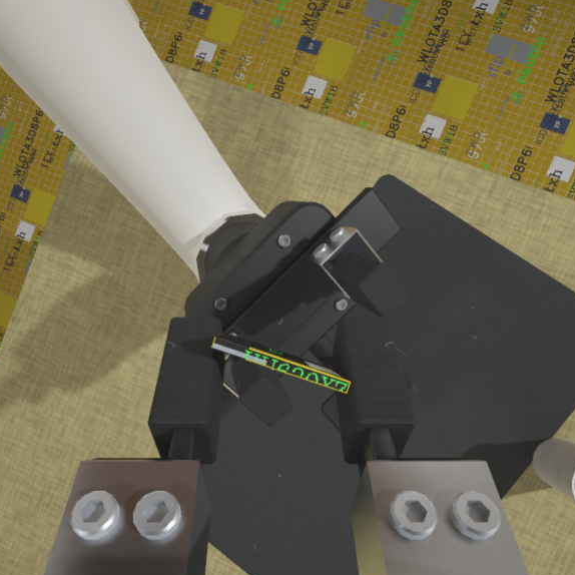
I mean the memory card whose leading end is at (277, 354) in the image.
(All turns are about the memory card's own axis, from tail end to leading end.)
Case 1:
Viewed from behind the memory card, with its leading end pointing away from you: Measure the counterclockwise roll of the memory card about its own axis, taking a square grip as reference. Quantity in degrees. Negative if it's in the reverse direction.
-19
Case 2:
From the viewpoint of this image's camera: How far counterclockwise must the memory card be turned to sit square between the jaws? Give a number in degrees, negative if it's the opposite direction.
19
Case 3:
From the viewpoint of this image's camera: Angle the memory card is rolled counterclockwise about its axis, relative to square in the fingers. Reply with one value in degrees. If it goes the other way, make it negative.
-19
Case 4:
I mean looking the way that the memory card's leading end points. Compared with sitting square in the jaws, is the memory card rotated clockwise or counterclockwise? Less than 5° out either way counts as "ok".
clockwise
